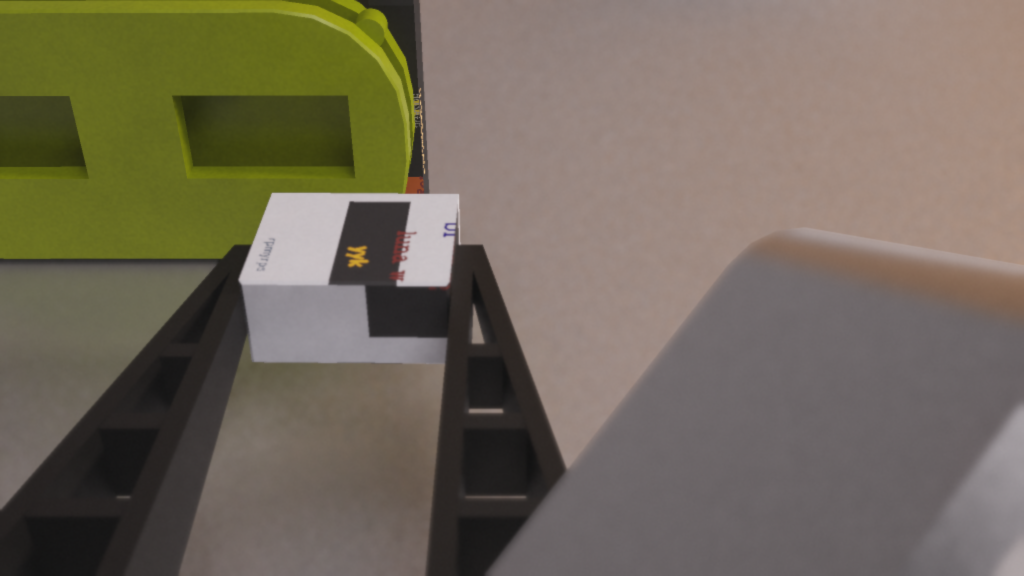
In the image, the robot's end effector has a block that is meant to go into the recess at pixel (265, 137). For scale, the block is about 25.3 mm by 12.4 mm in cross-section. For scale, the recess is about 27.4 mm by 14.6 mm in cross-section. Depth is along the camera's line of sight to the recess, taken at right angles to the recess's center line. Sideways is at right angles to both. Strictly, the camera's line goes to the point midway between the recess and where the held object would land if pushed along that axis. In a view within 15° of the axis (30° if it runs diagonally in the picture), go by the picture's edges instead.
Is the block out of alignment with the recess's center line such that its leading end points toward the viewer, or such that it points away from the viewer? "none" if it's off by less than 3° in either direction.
none
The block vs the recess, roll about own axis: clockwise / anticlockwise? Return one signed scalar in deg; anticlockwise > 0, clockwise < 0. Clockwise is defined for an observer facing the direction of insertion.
0
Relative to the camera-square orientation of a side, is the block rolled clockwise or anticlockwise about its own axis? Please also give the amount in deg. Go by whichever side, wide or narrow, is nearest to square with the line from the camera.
anticlockwise, 15°
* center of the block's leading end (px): (368,231)
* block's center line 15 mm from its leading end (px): (355,292)
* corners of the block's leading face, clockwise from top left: (272,191), (458,192), (461,269), (283,268)
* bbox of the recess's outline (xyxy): [172, 95, 355, 178]
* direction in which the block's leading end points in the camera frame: [0.02, -0.56, 0.83]
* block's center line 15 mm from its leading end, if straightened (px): (356,291)
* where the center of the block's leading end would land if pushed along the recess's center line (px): (388,138)
